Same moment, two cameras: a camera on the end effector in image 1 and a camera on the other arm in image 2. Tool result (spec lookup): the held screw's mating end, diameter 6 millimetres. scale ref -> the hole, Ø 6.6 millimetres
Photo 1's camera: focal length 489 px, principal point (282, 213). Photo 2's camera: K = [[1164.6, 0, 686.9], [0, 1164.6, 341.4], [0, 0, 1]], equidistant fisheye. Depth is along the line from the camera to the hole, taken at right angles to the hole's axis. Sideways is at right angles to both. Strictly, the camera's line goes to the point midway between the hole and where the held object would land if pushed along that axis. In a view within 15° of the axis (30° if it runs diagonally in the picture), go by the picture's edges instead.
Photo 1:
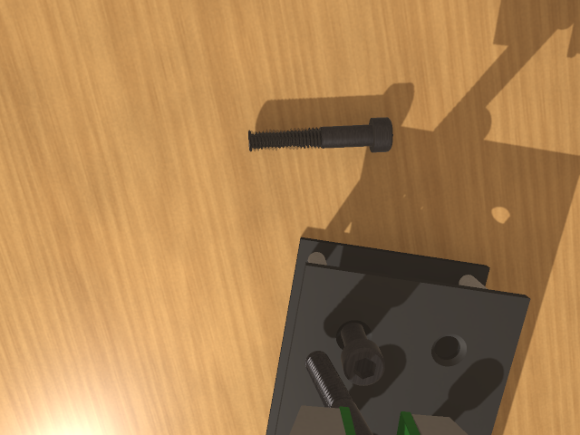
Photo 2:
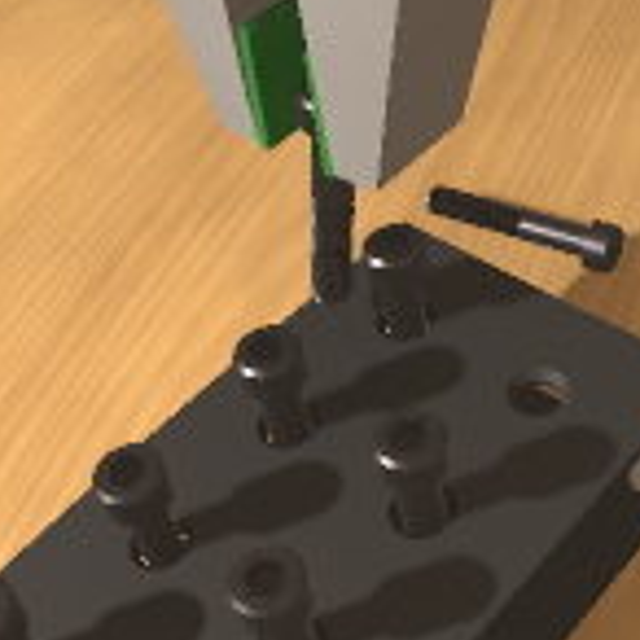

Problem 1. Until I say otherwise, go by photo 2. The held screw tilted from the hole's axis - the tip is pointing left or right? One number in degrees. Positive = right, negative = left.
-8
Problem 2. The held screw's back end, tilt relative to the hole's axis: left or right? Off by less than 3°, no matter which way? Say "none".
Right
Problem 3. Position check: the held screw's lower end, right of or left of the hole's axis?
Left
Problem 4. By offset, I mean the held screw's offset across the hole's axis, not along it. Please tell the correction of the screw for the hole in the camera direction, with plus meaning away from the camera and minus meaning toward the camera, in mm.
-20.6 mm
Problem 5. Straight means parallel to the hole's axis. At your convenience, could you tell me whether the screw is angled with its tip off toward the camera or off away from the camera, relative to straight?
Away
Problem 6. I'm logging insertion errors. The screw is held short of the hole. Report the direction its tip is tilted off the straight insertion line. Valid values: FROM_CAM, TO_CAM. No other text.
FROM_CAM
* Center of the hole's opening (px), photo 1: (449, 350)
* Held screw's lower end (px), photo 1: (316, 361)
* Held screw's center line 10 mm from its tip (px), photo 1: (329, 384)
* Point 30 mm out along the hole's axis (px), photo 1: (503, 427)
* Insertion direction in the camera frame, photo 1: [-0.02, -0.22, 0.98]
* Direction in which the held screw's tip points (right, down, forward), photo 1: [-0.21, -0.23, 0.95]
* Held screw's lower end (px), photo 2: (332, 289)
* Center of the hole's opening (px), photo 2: (538, 391)
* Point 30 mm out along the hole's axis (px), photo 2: (530, 223)
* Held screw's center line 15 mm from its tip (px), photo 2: (332, 217)
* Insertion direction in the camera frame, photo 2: [-0.06, 0.69, 0.72]
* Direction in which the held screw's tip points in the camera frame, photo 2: [-0.23, 0.61, 0.76]
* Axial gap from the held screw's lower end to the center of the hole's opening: 5.1 mm
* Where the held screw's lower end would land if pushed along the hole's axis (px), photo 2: (337, 314)
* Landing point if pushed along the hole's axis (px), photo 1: (314, 350)
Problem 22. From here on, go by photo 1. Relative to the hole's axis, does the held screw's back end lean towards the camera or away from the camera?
Away
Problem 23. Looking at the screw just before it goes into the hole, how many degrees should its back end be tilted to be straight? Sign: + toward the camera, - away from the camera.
+5°
